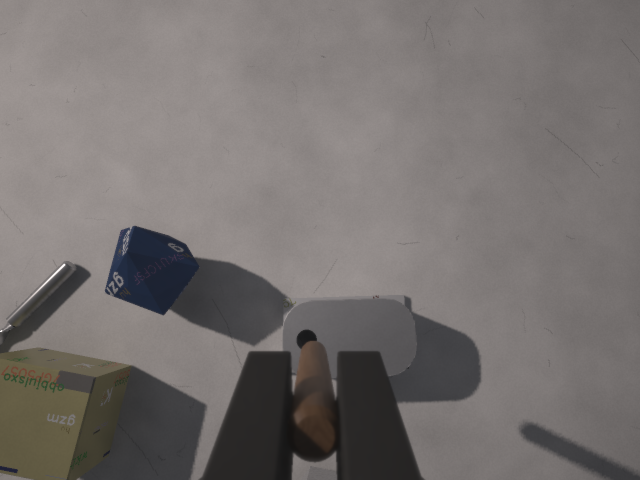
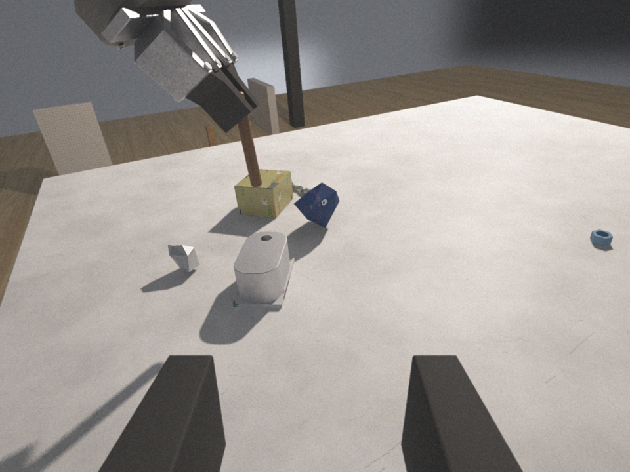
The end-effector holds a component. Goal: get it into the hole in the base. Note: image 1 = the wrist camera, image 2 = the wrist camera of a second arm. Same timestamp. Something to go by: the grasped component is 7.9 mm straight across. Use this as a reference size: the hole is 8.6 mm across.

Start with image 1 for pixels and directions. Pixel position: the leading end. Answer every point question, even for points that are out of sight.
(313, 353)
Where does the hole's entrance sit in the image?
(306, 340)
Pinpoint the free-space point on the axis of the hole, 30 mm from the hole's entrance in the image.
(304, 348)
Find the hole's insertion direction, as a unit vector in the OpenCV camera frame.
[-0.01, 0.16, 0.99]
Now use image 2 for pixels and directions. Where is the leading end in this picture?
(256, 185)
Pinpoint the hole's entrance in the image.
(266, 238)
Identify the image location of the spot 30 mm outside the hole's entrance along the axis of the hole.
(260, 202)
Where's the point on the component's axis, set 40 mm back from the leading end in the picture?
(244, 129)
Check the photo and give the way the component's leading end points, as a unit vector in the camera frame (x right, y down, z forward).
[0.12, 0.85, 0.51]
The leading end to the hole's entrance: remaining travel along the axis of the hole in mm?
45 mm
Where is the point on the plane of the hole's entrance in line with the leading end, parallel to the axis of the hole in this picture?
(265, 240)
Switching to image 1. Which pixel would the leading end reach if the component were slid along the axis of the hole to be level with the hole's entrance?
(314, 339)
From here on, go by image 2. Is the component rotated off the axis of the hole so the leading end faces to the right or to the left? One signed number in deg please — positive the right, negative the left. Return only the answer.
+3
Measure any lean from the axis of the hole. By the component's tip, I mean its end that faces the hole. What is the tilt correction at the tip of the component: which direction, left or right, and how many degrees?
Left, 3°
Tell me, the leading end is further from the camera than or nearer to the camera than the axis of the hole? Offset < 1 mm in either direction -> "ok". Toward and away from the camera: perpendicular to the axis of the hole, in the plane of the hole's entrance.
Nearer
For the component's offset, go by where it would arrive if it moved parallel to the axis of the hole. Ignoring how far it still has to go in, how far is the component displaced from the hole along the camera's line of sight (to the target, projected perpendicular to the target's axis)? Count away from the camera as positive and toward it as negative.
-3 mm
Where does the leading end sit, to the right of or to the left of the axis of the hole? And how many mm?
Left, 1 mm
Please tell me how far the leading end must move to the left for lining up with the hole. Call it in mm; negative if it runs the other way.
-1
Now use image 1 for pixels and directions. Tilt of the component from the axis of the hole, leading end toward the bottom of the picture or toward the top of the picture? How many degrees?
Up, 3°
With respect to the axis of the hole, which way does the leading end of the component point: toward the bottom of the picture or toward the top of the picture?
Up
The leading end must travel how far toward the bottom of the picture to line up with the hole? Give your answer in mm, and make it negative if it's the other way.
0
